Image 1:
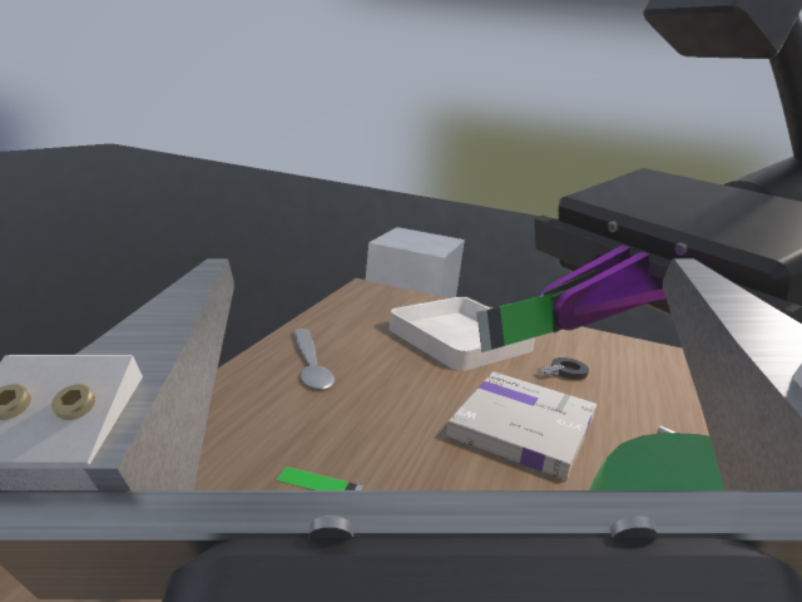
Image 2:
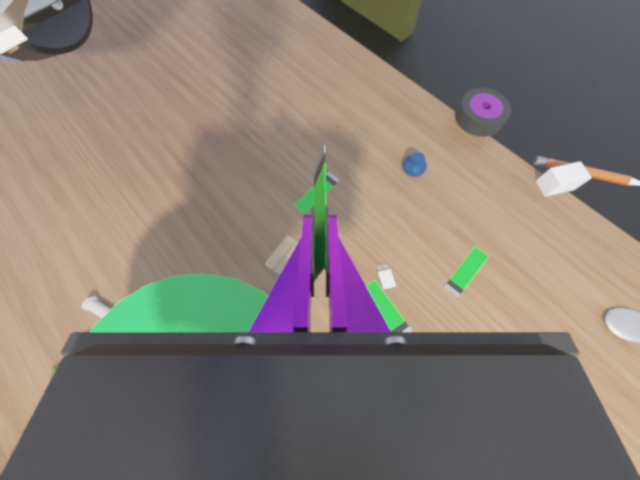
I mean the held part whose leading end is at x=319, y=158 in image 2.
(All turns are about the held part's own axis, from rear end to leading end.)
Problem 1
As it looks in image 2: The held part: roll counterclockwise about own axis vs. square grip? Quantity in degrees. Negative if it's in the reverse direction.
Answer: -16.3
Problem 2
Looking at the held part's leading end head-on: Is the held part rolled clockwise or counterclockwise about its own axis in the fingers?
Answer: Counterclockwise
